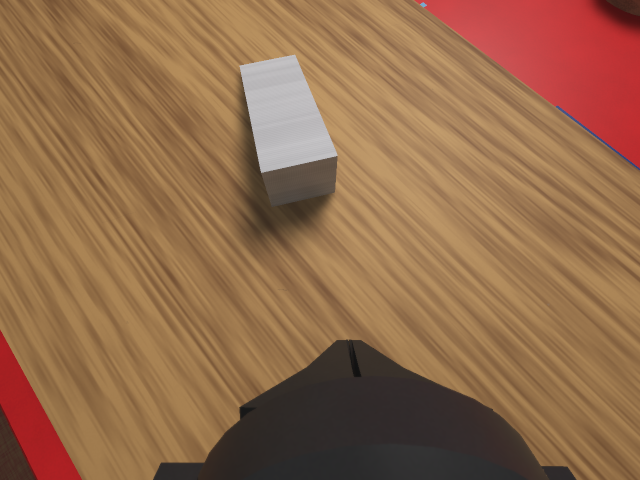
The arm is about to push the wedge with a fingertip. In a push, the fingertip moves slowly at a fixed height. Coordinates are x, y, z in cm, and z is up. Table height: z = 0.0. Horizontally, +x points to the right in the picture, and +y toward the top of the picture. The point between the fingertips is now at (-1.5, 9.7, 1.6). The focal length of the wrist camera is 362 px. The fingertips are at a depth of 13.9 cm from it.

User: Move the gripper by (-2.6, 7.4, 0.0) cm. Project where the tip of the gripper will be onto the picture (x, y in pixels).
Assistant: (287, 179)

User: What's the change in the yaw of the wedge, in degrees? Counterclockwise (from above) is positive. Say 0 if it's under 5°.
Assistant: 0

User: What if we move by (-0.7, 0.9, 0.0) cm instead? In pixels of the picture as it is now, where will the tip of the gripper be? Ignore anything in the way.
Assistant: (330, 326)
